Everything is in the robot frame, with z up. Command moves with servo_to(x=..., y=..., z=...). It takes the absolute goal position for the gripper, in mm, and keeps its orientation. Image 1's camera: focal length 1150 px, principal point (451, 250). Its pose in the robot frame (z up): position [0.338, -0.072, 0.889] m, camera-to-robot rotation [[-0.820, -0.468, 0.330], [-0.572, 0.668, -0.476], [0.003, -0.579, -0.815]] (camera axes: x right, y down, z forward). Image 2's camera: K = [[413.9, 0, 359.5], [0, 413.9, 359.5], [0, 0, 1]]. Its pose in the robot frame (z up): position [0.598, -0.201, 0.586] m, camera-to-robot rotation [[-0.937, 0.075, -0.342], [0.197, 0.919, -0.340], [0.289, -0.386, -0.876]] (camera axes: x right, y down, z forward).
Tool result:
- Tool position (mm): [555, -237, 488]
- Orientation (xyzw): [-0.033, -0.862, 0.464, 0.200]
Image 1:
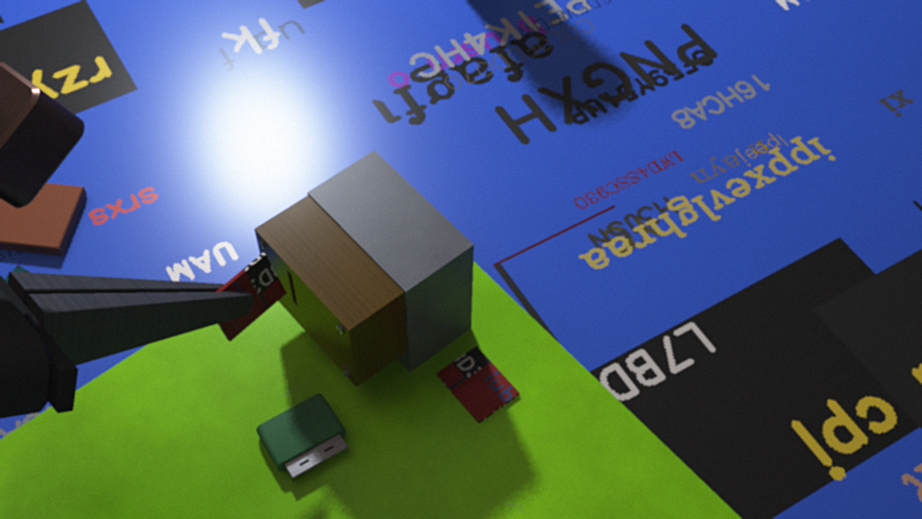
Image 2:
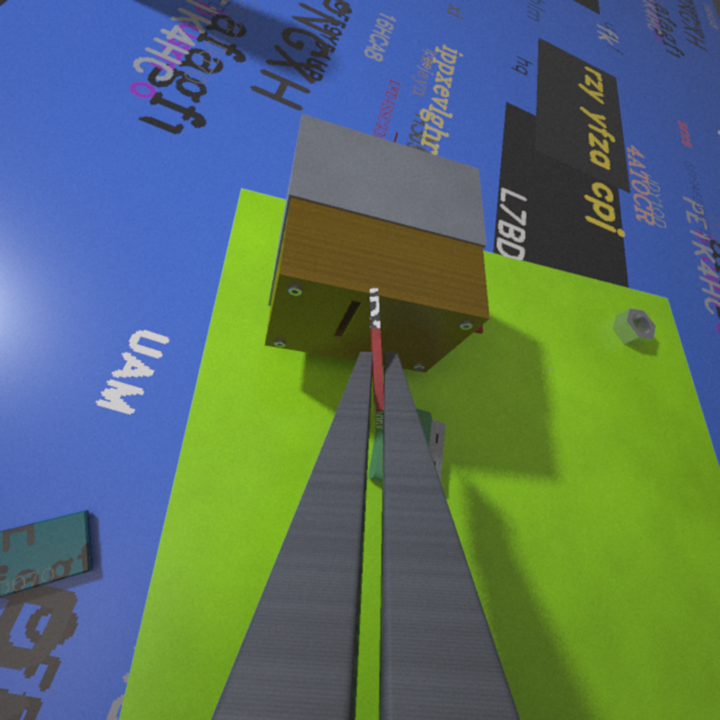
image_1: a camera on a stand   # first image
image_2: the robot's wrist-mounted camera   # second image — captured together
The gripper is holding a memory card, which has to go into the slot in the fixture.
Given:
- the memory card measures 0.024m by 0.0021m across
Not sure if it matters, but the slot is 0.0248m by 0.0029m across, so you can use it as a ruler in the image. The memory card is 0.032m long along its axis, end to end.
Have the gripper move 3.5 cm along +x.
servo_to(x=590, y=-237, z=488)
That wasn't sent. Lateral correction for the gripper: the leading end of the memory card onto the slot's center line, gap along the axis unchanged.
servo_to(x=557, y=-238, z=466)
